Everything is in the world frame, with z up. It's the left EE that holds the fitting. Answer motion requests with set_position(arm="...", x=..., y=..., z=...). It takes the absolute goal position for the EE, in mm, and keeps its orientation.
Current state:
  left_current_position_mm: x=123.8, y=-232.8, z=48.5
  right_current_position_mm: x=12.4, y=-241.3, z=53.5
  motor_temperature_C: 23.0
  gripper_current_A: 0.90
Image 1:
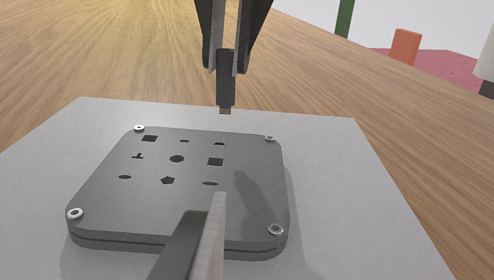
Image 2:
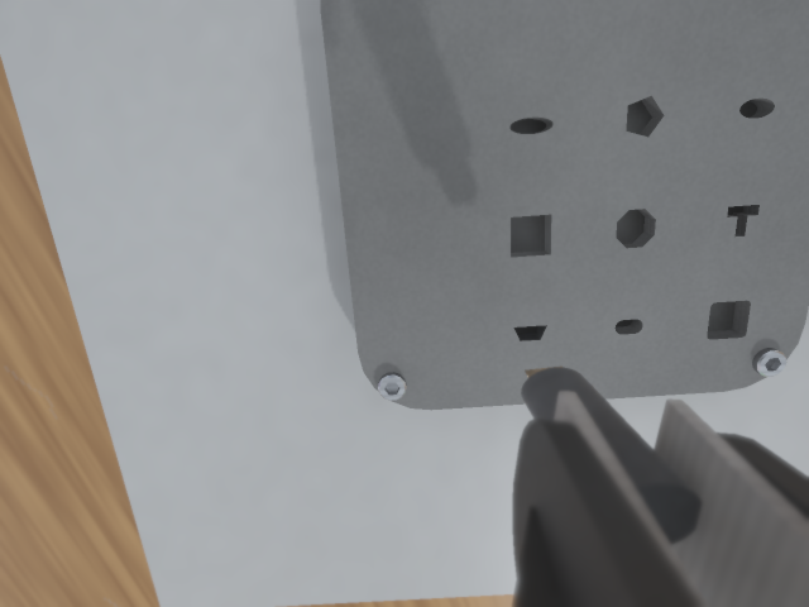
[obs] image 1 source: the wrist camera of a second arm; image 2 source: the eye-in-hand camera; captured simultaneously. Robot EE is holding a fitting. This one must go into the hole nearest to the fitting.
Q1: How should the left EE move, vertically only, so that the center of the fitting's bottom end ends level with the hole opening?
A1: set_position(arm="left", x=123.8, y=-232.8, z=32.7)
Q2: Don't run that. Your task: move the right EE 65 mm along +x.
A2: set_position(arm="right", x=77.4, y=-241.3, z=53.5)
